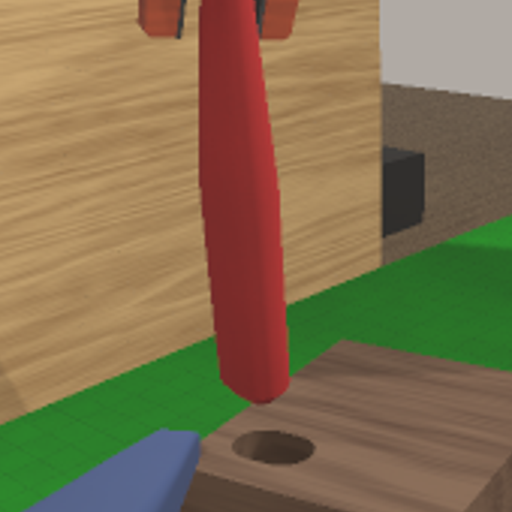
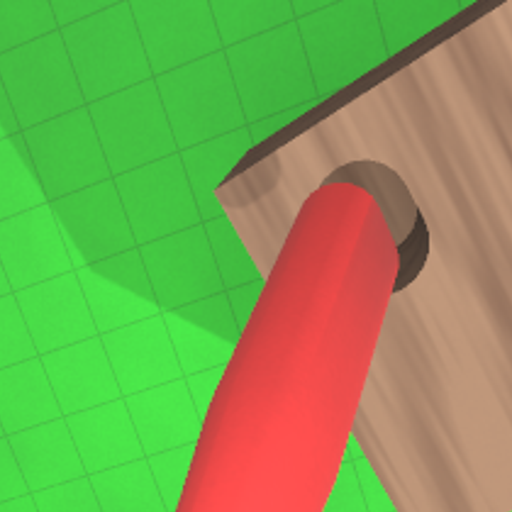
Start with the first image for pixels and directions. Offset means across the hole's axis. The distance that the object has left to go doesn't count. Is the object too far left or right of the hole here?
left
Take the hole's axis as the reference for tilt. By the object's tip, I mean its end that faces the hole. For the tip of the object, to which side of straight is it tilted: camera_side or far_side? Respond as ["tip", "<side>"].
["tip", "far_side"]
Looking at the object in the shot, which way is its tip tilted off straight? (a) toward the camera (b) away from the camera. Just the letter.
b
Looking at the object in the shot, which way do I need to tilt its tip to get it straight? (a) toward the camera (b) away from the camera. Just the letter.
a
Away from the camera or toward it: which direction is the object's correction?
Toward the camera.
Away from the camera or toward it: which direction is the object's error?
Away from the camera.
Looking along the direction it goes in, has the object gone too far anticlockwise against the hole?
No
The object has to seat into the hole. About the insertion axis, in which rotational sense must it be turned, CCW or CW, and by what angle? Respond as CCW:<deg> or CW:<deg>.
CCW:6
